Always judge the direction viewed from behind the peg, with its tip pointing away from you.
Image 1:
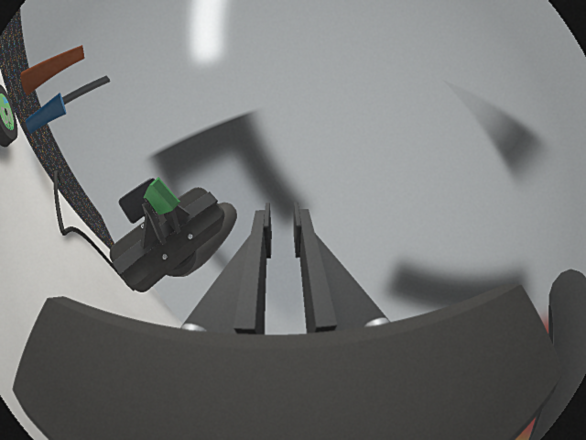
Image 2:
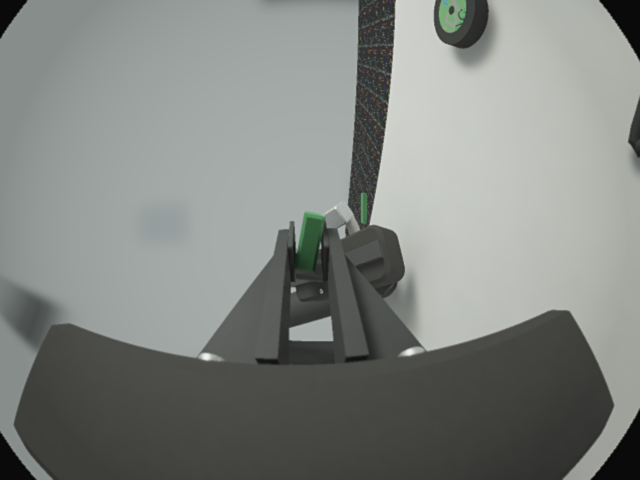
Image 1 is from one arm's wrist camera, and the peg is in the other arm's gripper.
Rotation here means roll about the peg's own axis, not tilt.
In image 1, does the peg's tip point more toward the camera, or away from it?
Toward
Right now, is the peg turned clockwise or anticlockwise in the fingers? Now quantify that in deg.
Clockwise, 12 degrees
